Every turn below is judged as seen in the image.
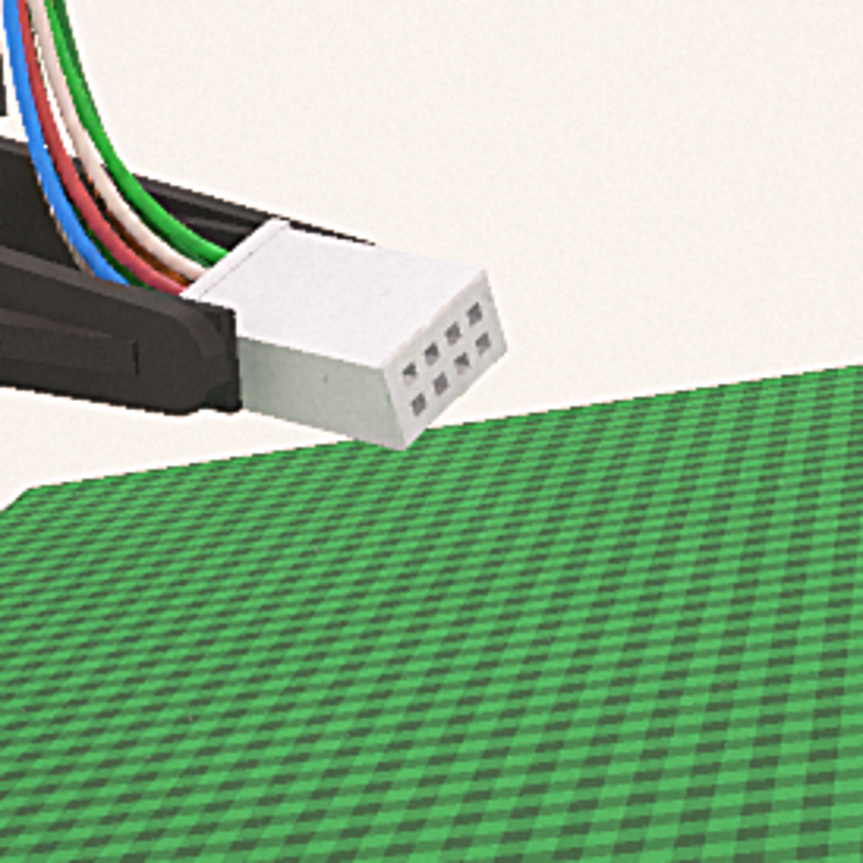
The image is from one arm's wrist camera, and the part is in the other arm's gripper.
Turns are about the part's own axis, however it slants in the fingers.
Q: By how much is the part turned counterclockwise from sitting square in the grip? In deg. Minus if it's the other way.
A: 18
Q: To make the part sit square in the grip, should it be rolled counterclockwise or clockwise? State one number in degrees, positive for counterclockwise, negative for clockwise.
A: -18
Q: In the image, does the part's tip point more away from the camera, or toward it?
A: toward
